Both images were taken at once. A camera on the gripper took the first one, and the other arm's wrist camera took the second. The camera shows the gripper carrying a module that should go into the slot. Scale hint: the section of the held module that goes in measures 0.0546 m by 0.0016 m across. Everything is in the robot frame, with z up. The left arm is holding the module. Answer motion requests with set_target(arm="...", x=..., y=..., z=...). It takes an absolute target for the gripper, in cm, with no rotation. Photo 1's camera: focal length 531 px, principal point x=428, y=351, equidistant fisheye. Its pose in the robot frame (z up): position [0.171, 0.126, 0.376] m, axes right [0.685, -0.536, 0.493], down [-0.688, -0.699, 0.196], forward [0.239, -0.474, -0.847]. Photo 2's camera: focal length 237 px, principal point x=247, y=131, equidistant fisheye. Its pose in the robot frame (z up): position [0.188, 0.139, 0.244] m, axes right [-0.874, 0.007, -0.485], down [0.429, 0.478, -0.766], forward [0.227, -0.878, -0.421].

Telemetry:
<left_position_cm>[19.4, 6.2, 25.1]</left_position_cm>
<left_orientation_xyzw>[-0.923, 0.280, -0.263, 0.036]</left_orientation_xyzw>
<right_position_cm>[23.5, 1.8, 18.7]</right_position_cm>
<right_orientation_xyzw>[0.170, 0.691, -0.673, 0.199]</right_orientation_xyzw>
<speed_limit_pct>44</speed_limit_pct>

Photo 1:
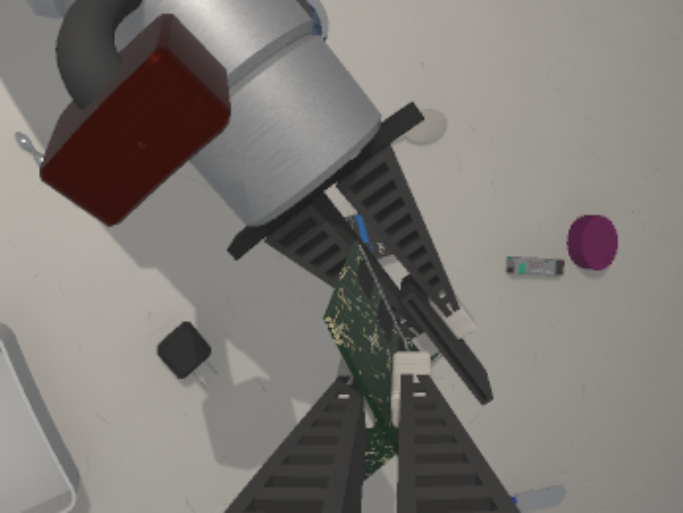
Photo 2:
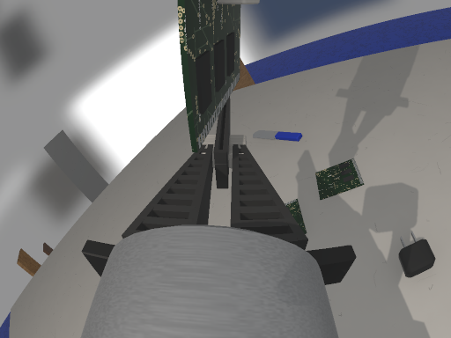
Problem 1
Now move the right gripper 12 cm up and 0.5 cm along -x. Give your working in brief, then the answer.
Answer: Now at [23.5, 1.8, 18.7]
Move by [-0.5, 0.0, 12.0]
x: 23.5 - 0.5 = 23.0
y: 1.8 + 0.0 = 1.8
z: 18.7 + 12.0 = 30.7
Answer: set_target(arm="right", x=23.0, y=1.8, z=30.7)
